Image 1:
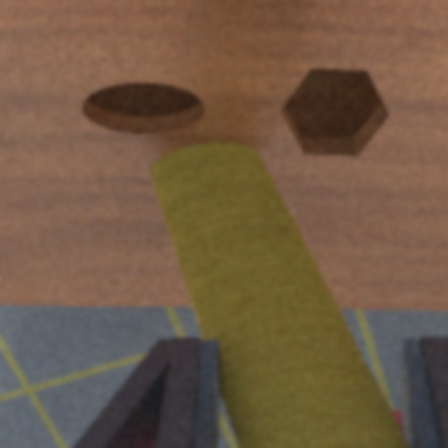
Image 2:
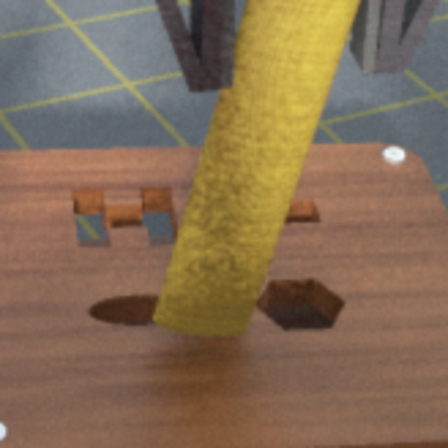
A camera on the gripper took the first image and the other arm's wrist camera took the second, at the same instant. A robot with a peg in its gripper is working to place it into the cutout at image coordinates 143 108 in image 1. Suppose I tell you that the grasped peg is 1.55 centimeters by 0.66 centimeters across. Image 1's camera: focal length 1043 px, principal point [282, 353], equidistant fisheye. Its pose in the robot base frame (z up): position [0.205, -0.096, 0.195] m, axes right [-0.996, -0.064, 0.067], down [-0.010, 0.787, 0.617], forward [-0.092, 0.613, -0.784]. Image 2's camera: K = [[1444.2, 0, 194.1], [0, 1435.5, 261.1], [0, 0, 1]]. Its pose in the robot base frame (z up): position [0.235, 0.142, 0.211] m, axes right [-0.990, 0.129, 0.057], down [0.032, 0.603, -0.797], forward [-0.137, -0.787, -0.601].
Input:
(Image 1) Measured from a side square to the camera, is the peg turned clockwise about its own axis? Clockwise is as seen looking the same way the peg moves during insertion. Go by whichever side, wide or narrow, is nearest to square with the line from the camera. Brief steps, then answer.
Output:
Across its tip, its midline runs from [151, 172] to [259, 158]
Square to the camera, that would run from [155, 186] to [257, 144]
So it's rolled about 18° clockwise
So: Yes
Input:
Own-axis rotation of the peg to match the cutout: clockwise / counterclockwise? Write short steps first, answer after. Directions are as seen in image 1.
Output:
Across its tip, its midline runs from [151, 172] to [259, 158]
Matched to the cutout, that would run from [151, 169] to [259, 161]
So it's rolled about 4° counterclockwise
So: Clockwise
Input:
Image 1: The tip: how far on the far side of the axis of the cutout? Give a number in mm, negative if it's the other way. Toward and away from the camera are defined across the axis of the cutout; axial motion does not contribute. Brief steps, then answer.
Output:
Image 1: tip at [206, 165], cutout at [143, 108]
Image 2: tip at [201, 322], cutout at [140, 309]
Let g be the gap along the axis, d the offset away from image 1's camera, and s the offset to the right in image 1
s ≈ 8.9 mm
In image 1 it looks 6.7 mm out along the axis: 0.42 g + 0.91 d - 0.07 s = 6.7
In image 2 it looks -1.6 mm out along the axis: 0.78 g - 0.63 d + 0.06 s = -1.6
Solving: g = 2.7 mm, d = 6.8 mm
So: 6.8
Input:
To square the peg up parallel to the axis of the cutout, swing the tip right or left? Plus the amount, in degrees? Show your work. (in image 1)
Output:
Tip at [206, 165]
50 mm back along its center line: [303, 400]
If it were straight, that would be at [209, 406]
The difference has a component of 94.6 px right
At about 10.21 px/mm, that's 94.6 / 10.21 = 9.3 mm
Its back end leans asin(9.3 / 50) = 11° that way, so its tip points left
So: 11 degrees right
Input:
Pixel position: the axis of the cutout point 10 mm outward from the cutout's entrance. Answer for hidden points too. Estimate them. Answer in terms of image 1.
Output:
[139, 141]
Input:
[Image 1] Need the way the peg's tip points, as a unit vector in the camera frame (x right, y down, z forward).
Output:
[-0.25, -0.61, 0.76]
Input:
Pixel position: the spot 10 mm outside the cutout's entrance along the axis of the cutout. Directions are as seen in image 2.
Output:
[142, 260]
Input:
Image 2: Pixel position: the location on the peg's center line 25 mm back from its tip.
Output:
[242, 192]
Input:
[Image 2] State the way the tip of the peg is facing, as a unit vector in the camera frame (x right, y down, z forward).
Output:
[-0.24, 0.79, 0.56]
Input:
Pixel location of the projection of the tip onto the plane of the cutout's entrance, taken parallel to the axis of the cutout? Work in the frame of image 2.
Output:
[200, 336]
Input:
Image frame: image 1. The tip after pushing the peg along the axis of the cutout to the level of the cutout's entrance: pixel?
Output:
[205, 155]
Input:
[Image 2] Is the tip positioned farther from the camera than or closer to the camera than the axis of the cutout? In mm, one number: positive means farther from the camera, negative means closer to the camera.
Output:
-5.7
